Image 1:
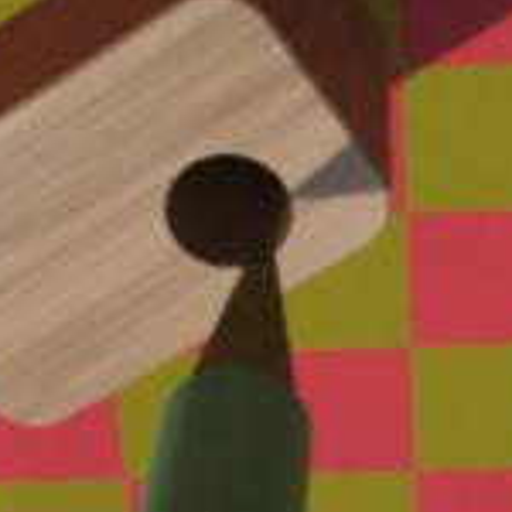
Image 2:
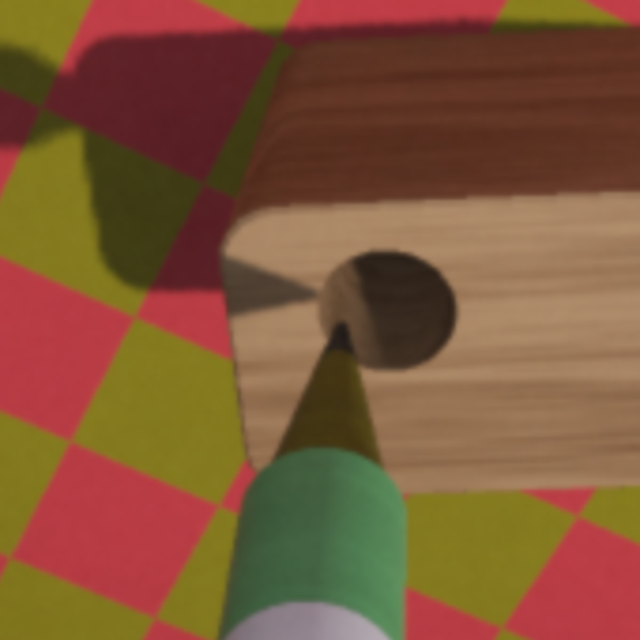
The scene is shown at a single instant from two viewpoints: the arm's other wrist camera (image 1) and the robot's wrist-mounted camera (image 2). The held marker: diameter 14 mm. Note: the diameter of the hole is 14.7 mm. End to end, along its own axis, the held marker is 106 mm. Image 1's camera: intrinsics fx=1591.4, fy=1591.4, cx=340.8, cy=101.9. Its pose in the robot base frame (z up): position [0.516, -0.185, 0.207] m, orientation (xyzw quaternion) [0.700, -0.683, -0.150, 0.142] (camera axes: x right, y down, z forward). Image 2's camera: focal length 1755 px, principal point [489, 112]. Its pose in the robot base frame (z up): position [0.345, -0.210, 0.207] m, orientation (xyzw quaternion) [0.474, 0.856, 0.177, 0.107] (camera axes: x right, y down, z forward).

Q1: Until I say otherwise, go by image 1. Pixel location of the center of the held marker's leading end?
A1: [266, 237]
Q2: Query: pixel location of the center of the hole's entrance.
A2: [229, 212]
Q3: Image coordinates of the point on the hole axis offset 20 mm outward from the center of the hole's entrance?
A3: [213, 303]
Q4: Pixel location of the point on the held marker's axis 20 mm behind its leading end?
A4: [249, 344]
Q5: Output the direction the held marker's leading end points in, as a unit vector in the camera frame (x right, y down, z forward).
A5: [0.04, -0.45, 0.89]
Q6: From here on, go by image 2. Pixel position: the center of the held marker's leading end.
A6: [341, 327]
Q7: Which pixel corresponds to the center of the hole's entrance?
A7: [387, 311]
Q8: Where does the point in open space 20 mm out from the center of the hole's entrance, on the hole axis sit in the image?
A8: [372, 419]
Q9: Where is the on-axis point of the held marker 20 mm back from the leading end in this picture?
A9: [331, 434]
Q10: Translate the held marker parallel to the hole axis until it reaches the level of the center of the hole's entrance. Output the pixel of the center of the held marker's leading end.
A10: [347, 294]
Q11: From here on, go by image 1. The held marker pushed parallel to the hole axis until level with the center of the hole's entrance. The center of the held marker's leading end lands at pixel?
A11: [269, 209]
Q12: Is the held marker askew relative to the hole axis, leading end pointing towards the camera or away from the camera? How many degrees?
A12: 3° towards
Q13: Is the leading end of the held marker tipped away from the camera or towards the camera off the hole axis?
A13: Towards
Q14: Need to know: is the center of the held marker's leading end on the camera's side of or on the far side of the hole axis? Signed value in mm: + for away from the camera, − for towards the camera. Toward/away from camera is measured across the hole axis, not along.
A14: -1
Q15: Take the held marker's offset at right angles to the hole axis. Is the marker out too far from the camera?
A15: No
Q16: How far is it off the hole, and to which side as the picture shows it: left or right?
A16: 4 mm to the right
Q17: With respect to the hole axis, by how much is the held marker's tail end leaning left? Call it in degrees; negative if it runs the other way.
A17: 1
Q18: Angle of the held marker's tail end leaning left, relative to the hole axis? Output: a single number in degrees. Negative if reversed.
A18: 1
